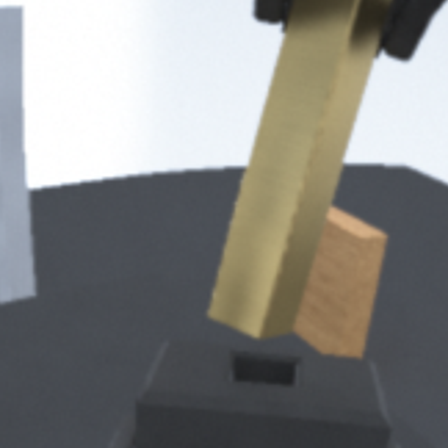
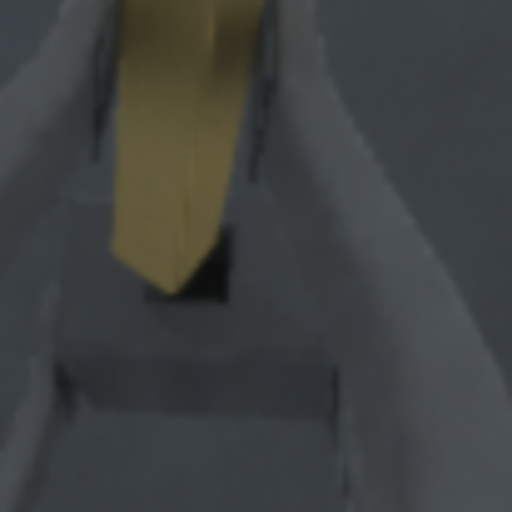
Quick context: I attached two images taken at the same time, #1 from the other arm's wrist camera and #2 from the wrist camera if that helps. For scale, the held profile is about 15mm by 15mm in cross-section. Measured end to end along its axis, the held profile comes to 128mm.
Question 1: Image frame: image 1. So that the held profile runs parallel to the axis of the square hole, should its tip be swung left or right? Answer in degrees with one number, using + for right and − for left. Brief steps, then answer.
Tip at [251, 323]
50 mm back along its center line: [310, 113]
If it were straight, that would be at [268, 105]
The difference has a component of 42.4 px right
At about 4.84 px/mm, that's 42.4 / 4.84 = 8.8 mm
Its tail end leans asin(8.8 / 50) = 10° that way, so its tip points left
Answer: +10
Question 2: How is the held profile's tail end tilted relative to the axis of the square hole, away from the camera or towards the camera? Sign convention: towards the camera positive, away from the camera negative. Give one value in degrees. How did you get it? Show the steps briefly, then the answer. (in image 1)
If it were straight, the held profile would be seen about 70° from end-on
It's seen about 75° from end-on
Its tail end leans 75 - 70 = 5° away from the camera, so its tip points towards the camera
Answer: -5
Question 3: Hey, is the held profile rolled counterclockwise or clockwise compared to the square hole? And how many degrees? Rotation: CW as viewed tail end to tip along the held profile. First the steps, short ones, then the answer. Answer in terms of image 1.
Across its tip, its midline runs from [225, 312] to [278, 335]
Matched to the square hole, that would run from [219, 315] to [282, 332]
So it's rolled about 31° clockwise
Answer: 31° clockwise
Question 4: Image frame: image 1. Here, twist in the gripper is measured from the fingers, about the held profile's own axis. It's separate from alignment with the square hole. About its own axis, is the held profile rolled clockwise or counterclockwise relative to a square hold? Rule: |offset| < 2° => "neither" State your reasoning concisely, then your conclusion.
Across its tip, its midline runs from [225, 312] to [278, 335]
Square in the fingers, that would run from [219, 315] to [282, 332]
So it's rolled about 29° clockwise
Answer: clockwise
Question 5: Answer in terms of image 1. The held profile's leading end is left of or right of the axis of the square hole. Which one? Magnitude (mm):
4.1 mm left
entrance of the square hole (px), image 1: [264, 367]
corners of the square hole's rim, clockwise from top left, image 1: [234, 352], [297, 358], [297, 384], [229, 378]
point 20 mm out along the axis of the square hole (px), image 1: [272, 287]
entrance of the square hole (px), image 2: [191, 262]
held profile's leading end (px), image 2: [164, 246]
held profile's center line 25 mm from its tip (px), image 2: [171, 185]
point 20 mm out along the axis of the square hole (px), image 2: [180, 225]
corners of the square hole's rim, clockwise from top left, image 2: [156, 226], [231, 228], [227, 300], [150, 297]
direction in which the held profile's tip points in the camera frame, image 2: [-0.04, 0.49, 0.87]
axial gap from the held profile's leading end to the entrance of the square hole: 11.2 mm
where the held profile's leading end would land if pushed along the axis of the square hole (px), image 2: [171, 266]
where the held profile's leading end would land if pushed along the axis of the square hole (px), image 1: [247, 367]
